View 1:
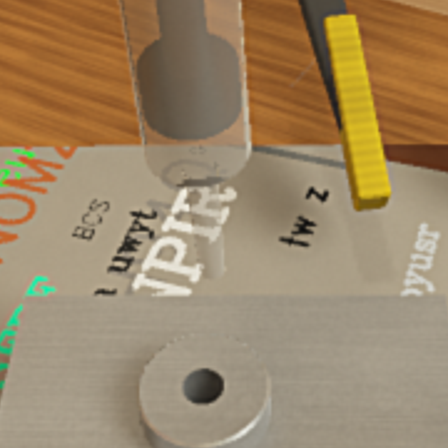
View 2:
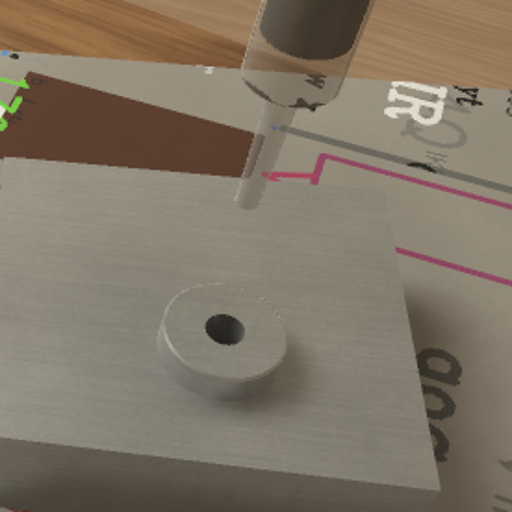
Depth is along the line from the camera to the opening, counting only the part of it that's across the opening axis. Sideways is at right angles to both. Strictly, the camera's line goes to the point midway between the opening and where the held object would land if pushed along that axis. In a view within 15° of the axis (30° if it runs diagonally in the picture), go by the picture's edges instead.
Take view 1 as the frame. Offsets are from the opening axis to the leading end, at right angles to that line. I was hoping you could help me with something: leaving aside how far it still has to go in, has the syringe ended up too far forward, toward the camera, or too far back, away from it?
forward

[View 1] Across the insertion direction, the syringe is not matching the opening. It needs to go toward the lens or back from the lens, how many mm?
Back from the lens, 2 mm.

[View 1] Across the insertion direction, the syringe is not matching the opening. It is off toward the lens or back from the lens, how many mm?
Toward the lens, 2 mm.

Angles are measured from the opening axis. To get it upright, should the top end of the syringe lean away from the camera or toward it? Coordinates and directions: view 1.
away

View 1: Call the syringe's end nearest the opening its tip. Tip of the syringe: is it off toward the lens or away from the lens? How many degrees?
Away from the lens, 2°

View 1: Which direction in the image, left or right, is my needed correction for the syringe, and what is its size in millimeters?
Left, 3 mm

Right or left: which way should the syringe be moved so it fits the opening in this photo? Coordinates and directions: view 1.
left
